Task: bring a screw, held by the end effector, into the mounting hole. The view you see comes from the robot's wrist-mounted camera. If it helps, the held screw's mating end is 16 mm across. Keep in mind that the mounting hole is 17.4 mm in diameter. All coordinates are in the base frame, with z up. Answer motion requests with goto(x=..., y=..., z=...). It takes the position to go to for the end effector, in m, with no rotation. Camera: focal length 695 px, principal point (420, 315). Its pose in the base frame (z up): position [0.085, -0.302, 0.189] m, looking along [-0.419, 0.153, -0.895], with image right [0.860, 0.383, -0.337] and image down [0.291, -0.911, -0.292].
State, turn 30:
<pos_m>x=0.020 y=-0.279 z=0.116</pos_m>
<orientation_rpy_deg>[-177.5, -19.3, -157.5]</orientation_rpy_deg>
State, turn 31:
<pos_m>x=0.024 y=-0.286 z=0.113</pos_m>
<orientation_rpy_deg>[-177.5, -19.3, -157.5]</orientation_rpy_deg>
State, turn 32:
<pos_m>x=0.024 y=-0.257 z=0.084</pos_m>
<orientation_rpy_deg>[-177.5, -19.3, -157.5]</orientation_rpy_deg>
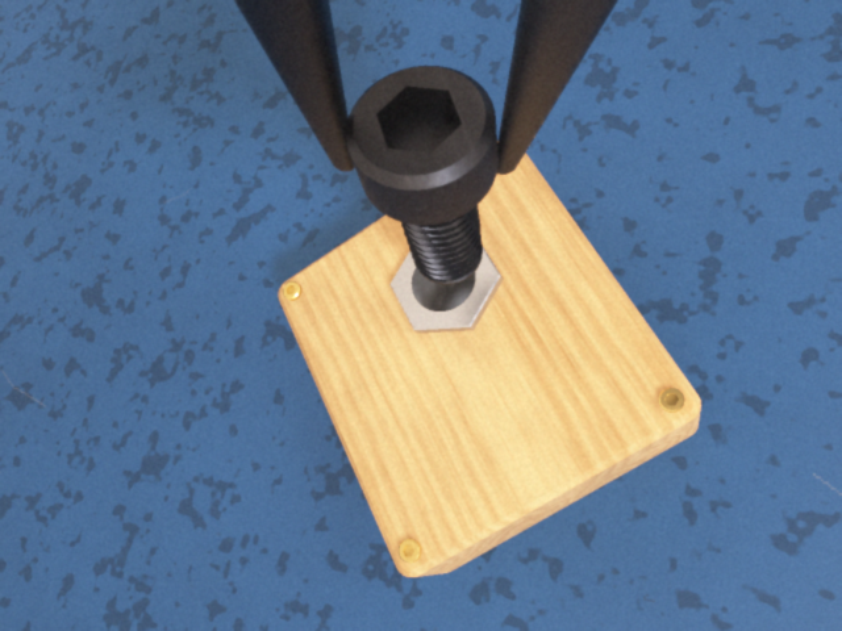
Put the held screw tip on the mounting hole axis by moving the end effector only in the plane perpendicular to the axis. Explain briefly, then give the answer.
Now at x=0.024 y=-0.257 z=0.084
Move by x=-0.009 y=-0.001 z=0.000
x: 0.024 - 0.009 = 0.015
y: -0.257 - 0.001 = -0.258
z: 0.084 + 0.000 = 0.084
Final answer: goto(x=0.015, y=-0.258, z=0.084)
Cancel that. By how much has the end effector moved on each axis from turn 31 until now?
x=0.000 y=0.029 z=-0.029
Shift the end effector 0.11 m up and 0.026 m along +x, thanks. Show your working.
Now at x=0.024 y=-0.257 z=0.084
Move by x=0.026 y=0.000 z=0.110
x: 0.024 + 0.026 = 0.050
y: -0.257 + 0.000 = -0.257
z: 0.084 + 0.110 = 0.194
Final answer: goto(x=0.050, y=-0.257, z=0.194)
